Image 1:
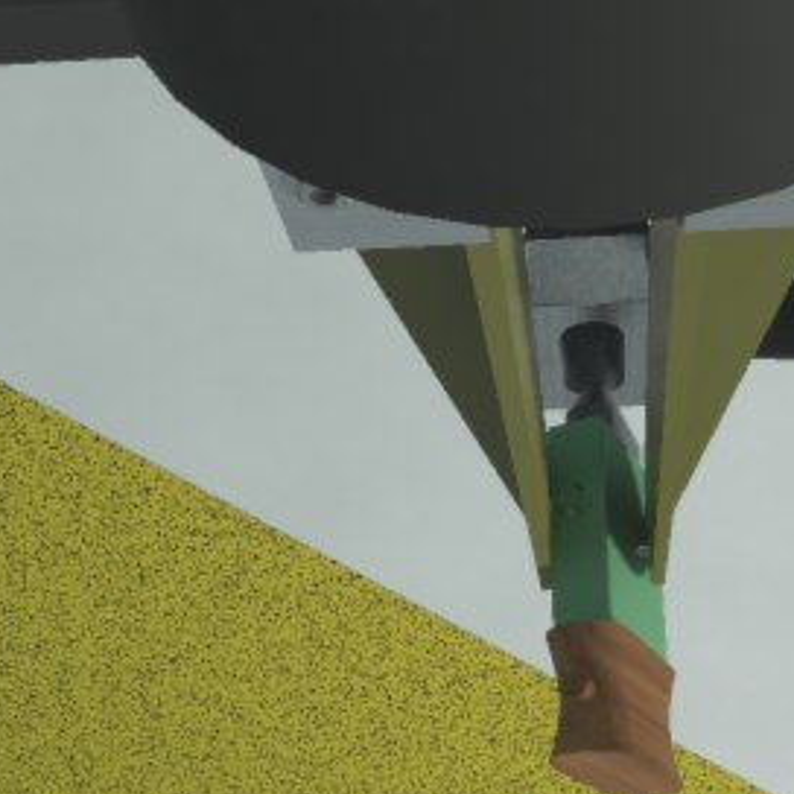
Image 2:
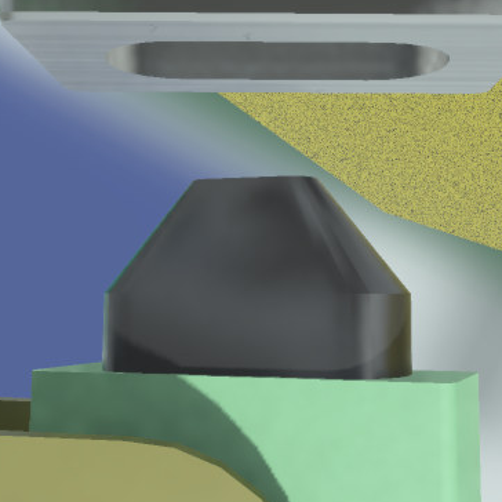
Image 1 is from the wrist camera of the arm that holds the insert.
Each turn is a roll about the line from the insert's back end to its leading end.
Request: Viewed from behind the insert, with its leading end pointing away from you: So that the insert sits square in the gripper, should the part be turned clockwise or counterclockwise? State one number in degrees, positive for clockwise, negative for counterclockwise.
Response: +19.8
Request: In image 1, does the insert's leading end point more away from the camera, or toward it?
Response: Away
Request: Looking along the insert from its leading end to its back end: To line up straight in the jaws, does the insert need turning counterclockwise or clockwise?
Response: Counterclockwise
